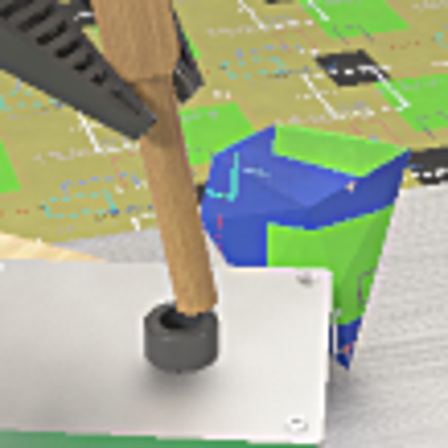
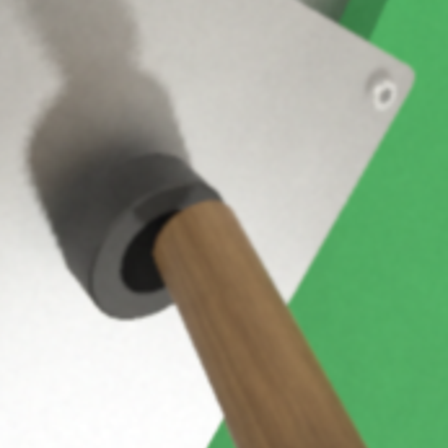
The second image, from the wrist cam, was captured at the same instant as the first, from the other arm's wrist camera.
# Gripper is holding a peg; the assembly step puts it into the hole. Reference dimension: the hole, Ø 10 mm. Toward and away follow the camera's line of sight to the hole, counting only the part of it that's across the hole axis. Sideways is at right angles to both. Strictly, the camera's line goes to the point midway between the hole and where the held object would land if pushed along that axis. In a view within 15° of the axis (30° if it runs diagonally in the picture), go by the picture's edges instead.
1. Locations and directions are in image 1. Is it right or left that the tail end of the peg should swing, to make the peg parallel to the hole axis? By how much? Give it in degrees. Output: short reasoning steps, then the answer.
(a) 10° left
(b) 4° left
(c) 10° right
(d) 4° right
Tip at (197, 302)
50 mm back along its center line: (149, 85)
If it were straight, that would be at (192, 86)
The difference has a component of 43.3 px left
At about 5.05 px/mm, that's 43.3 / 5.05 = 8.6 mm
Its tail end leans asin(8.6 / 50) = 10° that way, so its tip points right
Answer: c
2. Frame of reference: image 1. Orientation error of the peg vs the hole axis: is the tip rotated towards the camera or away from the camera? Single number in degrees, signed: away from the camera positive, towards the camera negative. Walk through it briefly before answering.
If it were straight, the peg would be seen about 58° from end-on
It's seen about 62° from end-on
Its tail end leans 62 - 58 = 4° away from the camera, so its tip points towards the camera
Answer: -4
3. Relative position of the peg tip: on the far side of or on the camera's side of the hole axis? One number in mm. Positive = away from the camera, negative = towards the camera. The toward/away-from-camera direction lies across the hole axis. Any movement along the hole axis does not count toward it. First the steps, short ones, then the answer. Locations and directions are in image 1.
Image 1: tip at (197, 302), hole at (181, 319)
Image 2: tip at (196, 237), hole at (163, 251)
Let g be the gap along the axis, d the offset away from image 1's camera, and s the offset to the right in image 1
s ≈ 3.6 mm
In image 1 it looks 3.4 mm out along the axis: 0.84 g + 0.54 d = 3.4
In image 2 it looks 1.5 mm out along the axis: 0.65 g - 0.67 d - 0.36 s = 1.5
Solving: g = 4.1 mm, d = -0.2 mm
Answer: -0.2
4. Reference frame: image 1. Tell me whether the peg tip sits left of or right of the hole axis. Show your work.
Tip at (197, 302), hole at (181, 319)
Gap along the axis ≈ 4.2 mm
Pushed straight in, it lands at (197, 319)
Its miss has a component of 16.7 px right
Scale that way ≈ 4.57 px/mm
Offset = 16.7 / 4.57 = 3.7 mm
Answer: Right
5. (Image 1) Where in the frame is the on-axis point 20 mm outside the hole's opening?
(178, 238)
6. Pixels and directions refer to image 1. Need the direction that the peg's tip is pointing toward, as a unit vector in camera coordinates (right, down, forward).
[0.20, 0.81, 0.55]
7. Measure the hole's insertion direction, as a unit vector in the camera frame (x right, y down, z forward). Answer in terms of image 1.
[0.03, 0.79, 0.61]
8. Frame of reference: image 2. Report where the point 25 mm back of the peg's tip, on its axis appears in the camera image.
(276, 397)
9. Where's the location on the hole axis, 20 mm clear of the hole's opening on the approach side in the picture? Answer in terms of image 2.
(245, 342)
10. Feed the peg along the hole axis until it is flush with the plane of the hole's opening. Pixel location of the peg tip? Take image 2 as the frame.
(181, 220)
